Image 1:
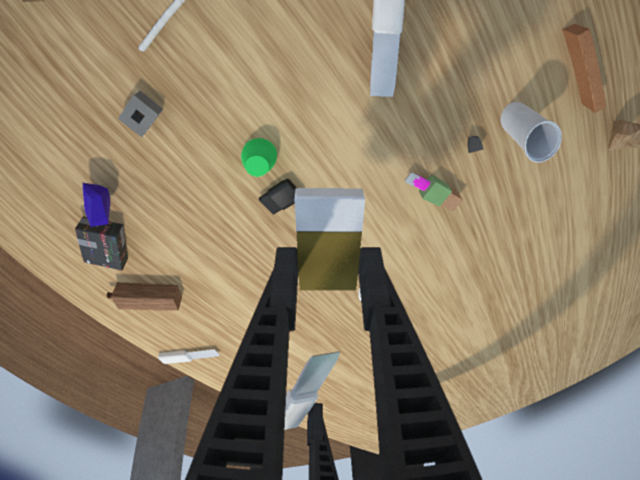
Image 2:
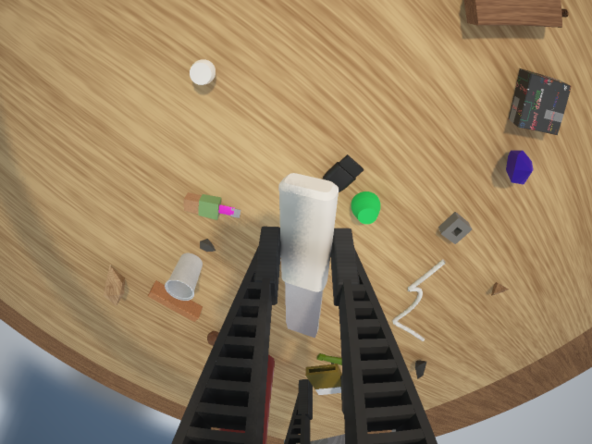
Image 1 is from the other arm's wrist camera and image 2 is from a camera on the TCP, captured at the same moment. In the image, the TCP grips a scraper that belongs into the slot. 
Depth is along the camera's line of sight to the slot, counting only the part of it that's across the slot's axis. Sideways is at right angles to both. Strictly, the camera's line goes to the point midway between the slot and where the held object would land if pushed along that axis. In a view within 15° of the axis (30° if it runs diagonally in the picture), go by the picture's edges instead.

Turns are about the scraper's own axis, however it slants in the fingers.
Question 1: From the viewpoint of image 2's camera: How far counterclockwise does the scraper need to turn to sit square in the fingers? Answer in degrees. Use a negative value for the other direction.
+20.6

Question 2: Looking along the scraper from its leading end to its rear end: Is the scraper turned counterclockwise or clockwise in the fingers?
Counterclockwise
